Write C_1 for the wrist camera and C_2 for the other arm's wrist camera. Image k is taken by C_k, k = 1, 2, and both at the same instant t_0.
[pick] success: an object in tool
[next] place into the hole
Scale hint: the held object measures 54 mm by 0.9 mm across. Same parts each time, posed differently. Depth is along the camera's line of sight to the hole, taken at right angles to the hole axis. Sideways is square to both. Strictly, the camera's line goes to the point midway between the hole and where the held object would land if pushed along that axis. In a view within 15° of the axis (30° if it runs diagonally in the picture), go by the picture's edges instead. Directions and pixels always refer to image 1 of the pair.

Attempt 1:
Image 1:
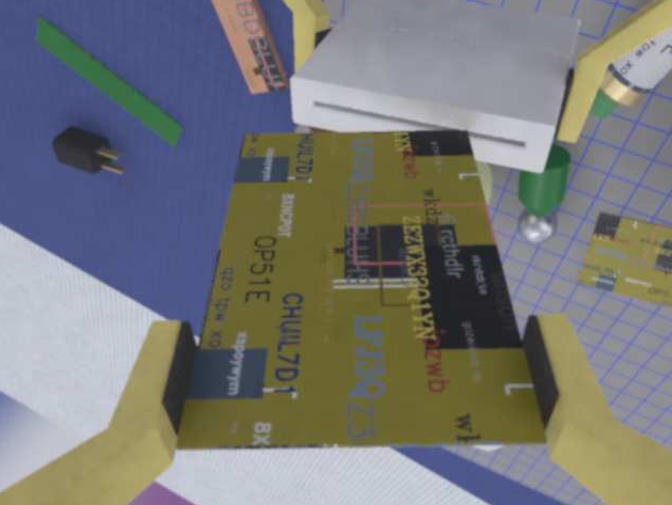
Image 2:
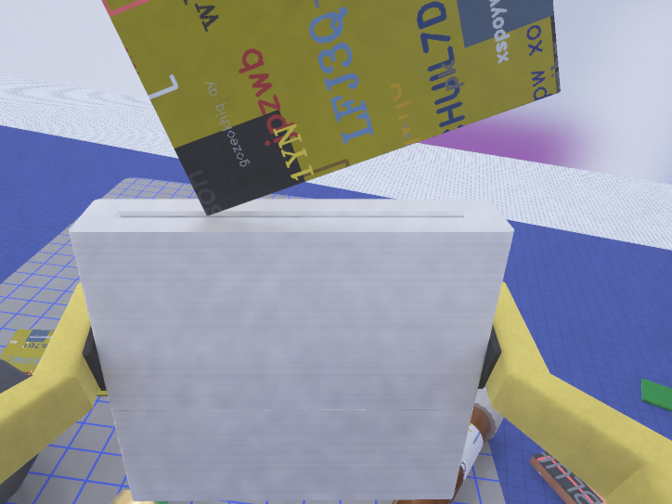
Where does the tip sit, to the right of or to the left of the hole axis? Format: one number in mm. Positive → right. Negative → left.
-11
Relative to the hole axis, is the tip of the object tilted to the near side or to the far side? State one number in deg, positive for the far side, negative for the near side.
9.6
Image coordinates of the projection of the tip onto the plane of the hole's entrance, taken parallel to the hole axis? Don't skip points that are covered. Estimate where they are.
[367, 113]

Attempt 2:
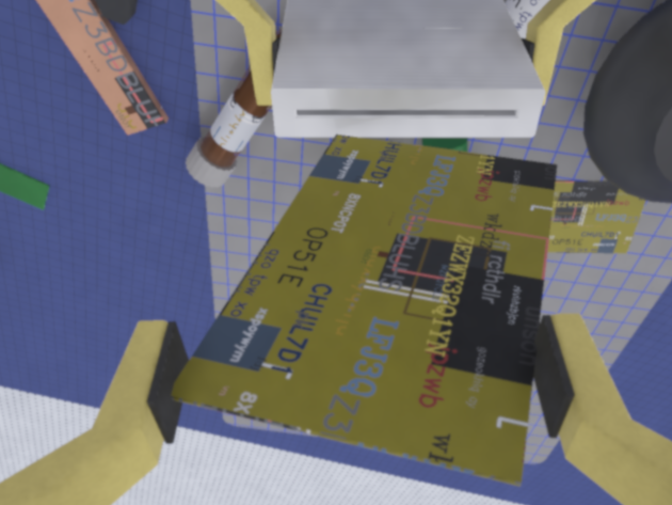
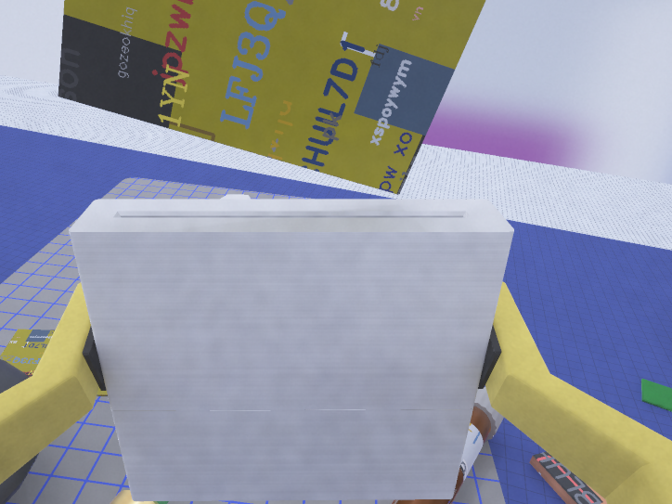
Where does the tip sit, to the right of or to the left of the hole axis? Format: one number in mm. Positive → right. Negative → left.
7
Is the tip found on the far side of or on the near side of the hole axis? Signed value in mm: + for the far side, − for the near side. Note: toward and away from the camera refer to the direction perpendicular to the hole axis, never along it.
6
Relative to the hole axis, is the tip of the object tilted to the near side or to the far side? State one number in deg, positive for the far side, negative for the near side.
6.5
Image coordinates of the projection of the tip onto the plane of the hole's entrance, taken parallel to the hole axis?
[438, 129]

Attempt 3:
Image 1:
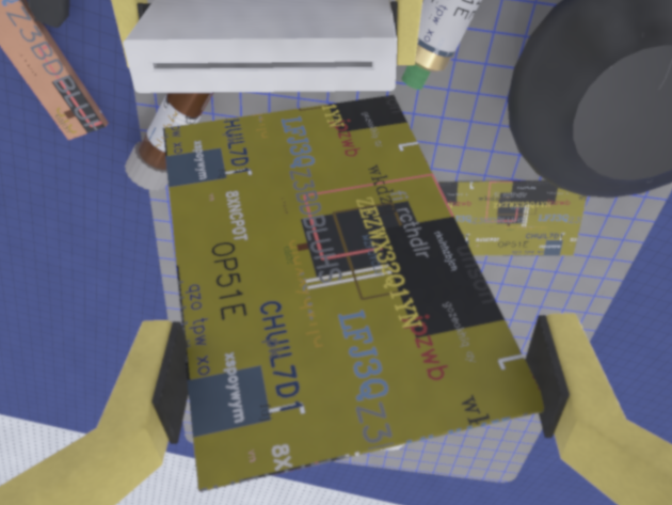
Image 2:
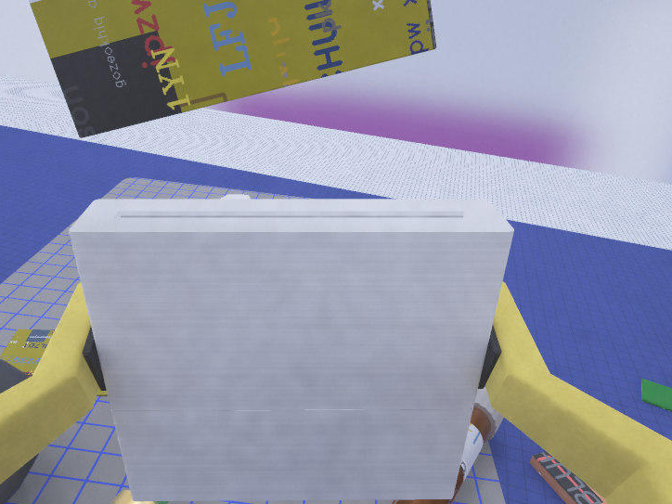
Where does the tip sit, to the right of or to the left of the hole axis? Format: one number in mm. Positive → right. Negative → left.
7
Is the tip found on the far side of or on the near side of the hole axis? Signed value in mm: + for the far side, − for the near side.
2
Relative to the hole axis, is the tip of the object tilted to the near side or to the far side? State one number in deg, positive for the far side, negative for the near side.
-5.4
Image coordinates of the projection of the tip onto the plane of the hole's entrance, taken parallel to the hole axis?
[286, 81]
